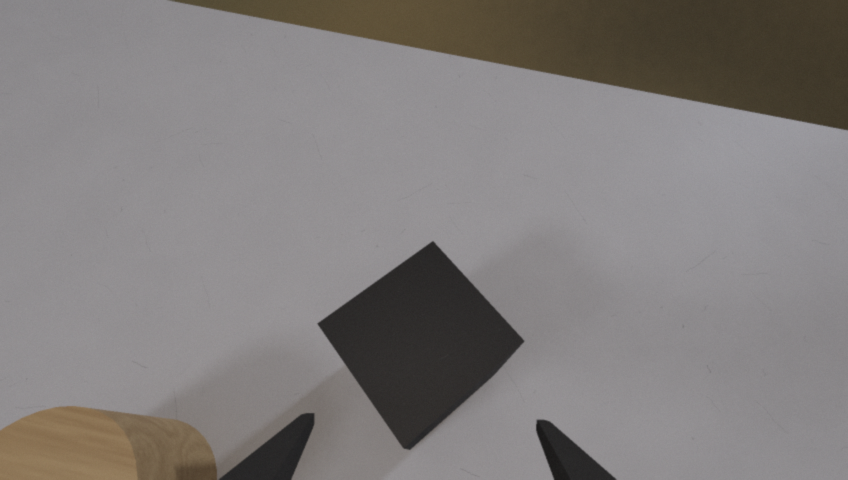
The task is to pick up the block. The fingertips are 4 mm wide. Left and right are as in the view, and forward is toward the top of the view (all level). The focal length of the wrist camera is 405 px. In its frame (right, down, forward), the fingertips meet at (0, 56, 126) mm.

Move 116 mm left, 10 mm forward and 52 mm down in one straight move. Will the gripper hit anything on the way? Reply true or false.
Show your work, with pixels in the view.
Path of the gripper's tip: (425, 421) to (159, 405)
Height above the table: 79 mm to 27 mm
After 33 mm, a finger hits the block at (439, 415).
Answer: true

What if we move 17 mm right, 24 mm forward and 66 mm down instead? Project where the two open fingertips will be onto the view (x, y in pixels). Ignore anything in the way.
(388, 374) and (530, 378)

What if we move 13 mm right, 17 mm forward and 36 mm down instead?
(372, 379) and (541, 383)
